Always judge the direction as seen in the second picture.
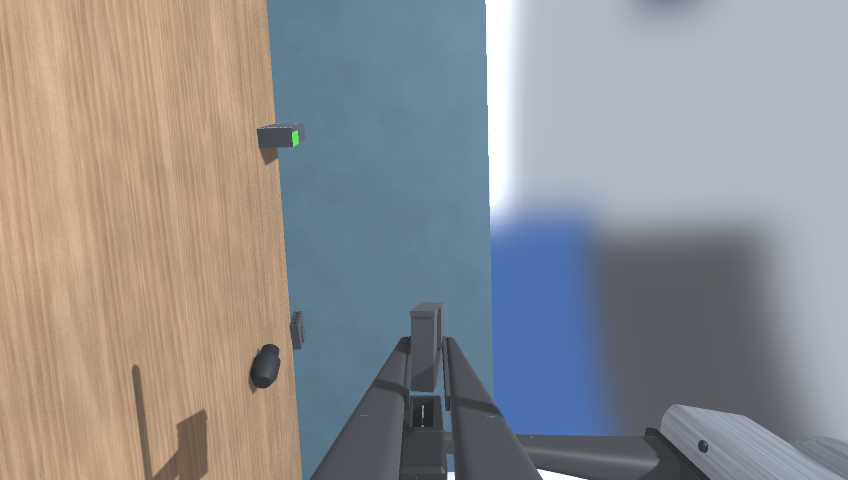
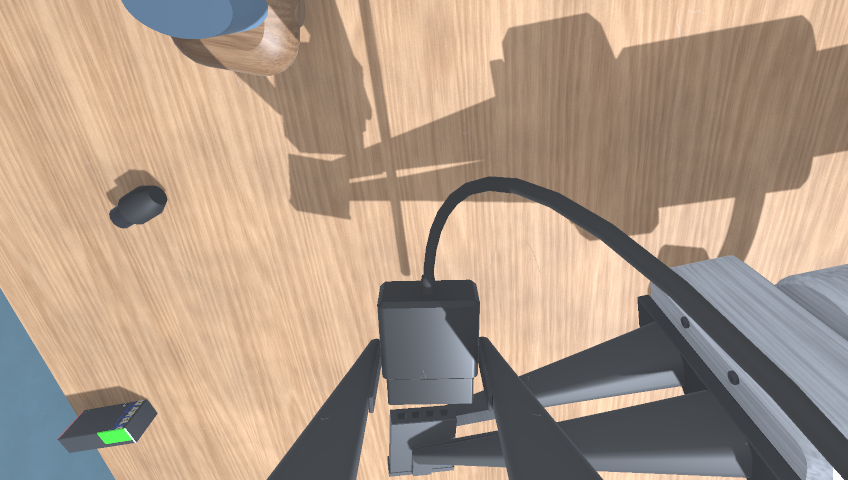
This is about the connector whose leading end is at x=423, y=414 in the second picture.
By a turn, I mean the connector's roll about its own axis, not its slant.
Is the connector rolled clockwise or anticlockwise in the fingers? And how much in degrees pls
Anticlockwise, 8 deg
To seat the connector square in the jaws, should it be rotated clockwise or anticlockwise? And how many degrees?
Clockwise, 8 deg
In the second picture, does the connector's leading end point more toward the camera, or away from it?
Toward
